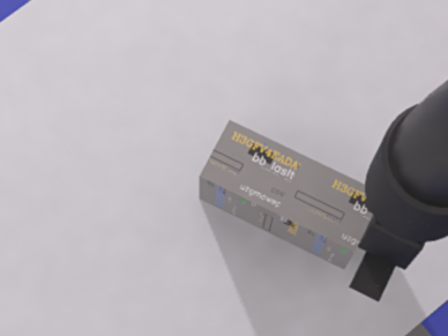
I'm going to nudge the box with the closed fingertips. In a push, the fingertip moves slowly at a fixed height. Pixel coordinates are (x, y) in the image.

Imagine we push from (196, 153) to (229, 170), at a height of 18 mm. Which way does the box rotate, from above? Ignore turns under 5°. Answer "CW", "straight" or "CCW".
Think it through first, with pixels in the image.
In the image, it goes mostly right.
The center of mass is at (287, 196). Projected to the push's height, it's at (286, 200).
The push's line passes through the center of mass.
Pushing right, through the center of mass, slides it with almost no turn.
Answer: straight
